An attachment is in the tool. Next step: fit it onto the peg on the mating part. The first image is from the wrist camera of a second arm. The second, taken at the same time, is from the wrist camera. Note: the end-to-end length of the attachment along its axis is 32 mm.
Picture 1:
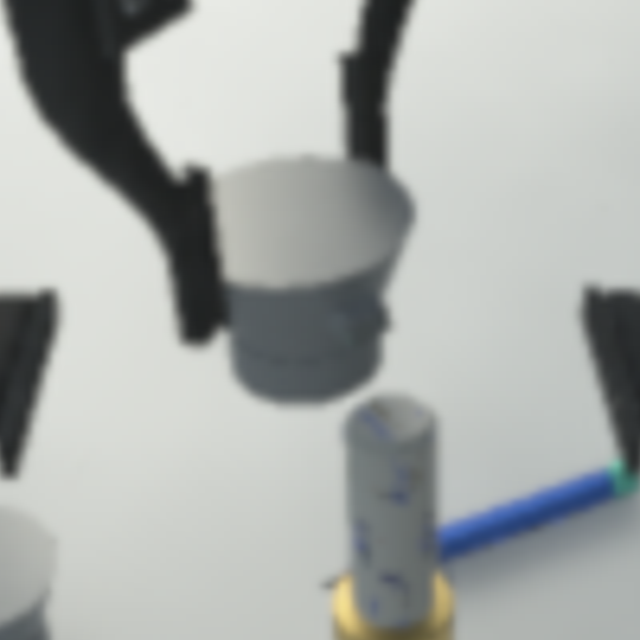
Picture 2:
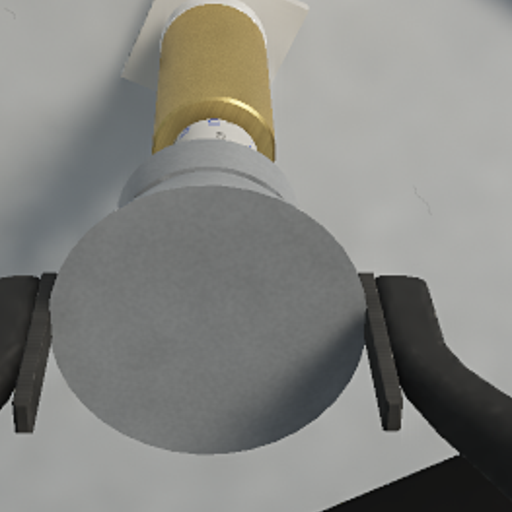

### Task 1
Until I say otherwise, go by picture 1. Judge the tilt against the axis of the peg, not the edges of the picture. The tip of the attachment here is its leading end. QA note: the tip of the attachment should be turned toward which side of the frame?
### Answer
Left
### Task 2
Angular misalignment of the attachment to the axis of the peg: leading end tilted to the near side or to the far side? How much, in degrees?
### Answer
2 deg to the near side
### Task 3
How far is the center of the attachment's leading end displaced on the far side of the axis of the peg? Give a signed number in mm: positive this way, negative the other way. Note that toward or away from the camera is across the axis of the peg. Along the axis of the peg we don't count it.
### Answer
+9
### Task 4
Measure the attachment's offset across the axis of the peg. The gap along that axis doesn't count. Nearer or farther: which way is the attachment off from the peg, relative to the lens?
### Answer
Farther
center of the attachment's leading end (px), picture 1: [307, 359]
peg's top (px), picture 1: [391, 416]
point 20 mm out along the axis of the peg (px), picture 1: [390, 333]
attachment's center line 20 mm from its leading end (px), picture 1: [298, 271]
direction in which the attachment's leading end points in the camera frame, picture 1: [0.05, 0.81, 0.59]
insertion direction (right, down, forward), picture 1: [0.01, 0.79, 0.61]
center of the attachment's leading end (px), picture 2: [208, 222]
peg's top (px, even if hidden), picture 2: [214, 292]
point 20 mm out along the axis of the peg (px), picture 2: [214, 361]
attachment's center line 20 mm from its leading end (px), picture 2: [208, 285]
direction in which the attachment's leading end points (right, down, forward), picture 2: [-0.04, -0.52, 0.86]
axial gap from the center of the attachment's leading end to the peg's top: 7 mm
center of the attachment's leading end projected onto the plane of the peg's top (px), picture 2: [208, 201]
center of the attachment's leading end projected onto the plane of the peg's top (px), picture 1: [308, 387]
